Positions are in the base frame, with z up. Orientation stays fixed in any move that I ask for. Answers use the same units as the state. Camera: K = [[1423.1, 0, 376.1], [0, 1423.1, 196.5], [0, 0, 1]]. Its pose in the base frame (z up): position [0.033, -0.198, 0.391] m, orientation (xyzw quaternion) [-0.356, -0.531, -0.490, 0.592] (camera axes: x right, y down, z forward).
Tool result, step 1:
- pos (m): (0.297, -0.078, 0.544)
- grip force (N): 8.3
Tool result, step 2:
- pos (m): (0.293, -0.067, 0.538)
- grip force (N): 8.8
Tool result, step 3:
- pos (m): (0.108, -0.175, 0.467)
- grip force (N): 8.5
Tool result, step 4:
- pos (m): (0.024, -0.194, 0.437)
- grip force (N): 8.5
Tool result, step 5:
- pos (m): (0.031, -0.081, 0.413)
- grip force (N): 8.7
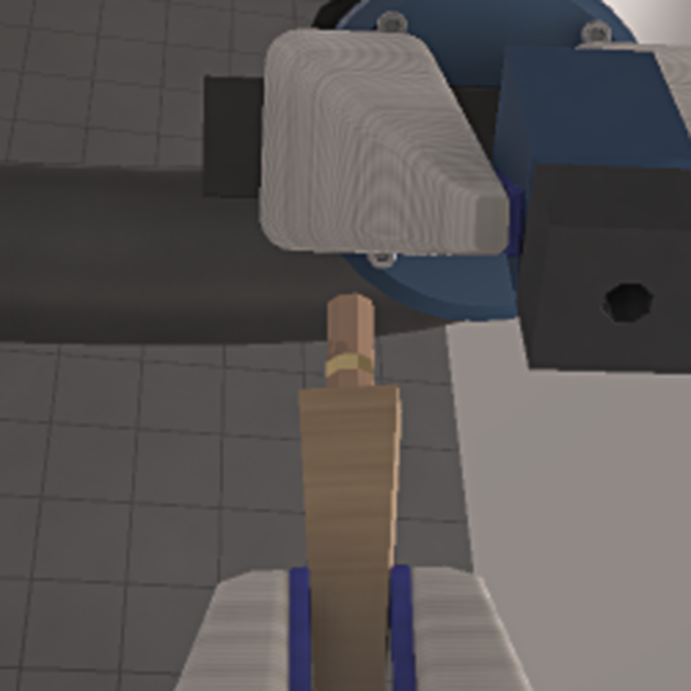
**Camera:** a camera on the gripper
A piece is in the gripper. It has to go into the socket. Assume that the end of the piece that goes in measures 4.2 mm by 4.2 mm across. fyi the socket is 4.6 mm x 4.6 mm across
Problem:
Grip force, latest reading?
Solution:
8.7 N

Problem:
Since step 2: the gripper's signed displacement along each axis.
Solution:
(-0.262, -0.014, -0.125)

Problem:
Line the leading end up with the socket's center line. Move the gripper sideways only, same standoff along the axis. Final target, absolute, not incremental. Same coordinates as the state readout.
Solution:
(0.030, -0.085, 0.440)

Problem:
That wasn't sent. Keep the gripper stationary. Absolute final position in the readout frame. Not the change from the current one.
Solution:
(0.031, -0.081, 0.413)
